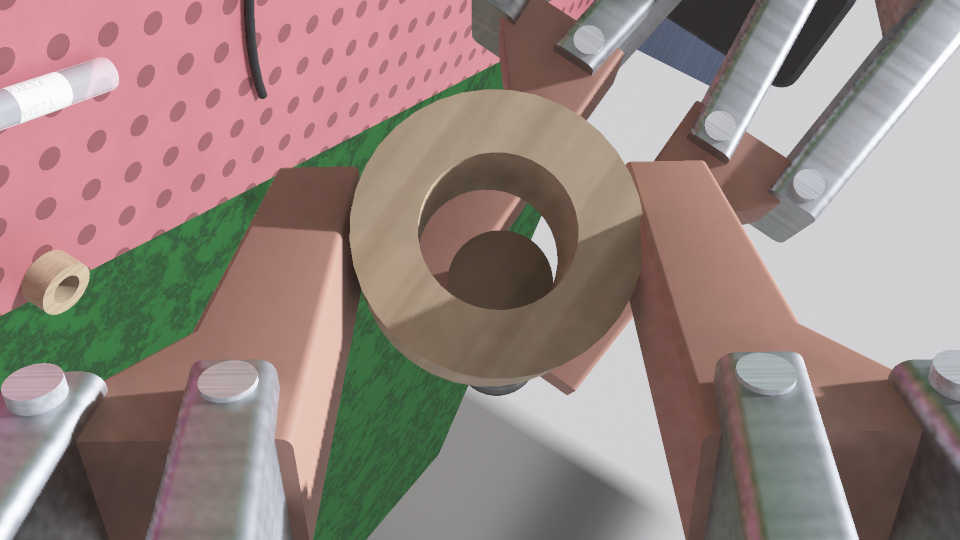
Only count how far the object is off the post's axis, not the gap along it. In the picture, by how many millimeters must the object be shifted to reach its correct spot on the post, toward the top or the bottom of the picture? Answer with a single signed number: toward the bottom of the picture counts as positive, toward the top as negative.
+2.8 mm
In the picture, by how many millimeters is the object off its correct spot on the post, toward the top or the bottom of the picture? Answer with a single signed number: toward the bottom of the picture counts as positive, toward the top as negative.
-2.8 mm
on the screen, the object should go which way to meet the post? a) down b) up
a
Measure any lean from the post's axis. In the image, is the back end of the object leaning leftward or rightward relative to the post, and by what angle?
Rightward, 4.5°
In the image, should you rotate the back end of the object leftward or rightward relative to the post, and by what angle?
Leftward, 4.5°
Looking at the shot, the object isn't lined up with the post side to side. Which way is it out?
Left
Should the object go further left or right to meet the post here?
right
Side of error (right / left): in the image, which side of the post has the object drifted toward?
Left
